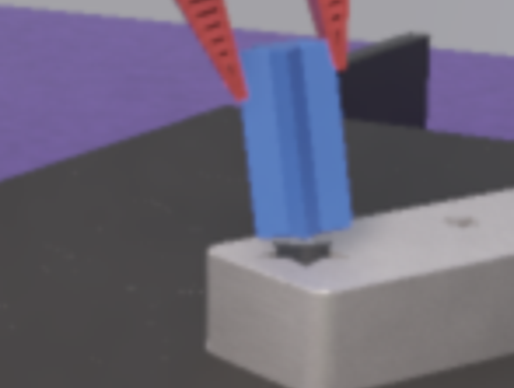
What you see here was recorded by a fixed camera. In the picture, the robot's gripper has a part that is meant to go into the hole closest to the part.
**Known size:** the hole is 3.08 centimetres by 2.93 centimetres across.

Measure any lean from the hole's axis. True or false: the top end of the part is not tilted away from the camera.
False
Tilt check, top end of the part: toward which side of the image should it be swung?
Right
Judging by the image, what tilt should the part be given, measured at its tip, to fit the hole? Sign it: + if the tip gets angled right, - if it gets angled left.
-8°
